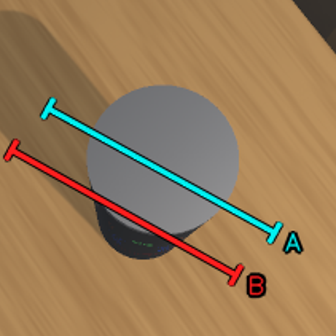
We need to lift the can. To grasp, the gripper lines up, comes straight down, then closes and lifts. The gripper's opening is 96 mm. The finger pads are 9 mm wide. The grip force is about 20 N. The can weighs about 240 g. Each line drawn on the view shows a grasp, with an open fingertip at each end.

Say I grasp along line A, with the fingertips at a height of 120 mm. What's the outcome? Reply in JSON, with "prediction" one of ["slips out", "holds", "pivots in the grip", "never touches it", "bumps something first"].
{"prediction": "holds"}
